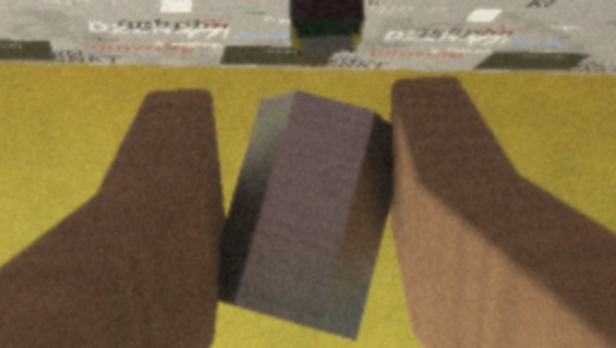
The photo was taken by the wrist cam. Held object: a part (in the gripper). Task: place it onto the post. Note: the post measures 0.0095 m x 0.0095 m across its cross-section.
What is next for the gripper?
Swing the part's back end 18° right, pivoting on its leading end. Move the part 4.0 mm closer to the camera. Then guide it straight on.

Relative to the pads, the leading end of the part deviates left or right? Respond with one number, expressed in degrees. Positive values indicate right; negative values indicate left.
18
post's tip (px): (327, 44)
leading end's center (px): (333, 117)
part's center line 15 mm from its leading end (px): (304, 226)
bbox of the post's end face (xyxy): [296, 32, 359, 56]
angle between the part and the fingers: 50°
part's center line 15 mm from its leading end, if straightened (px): (340, 230)
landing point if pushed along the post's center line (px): (330, 54)
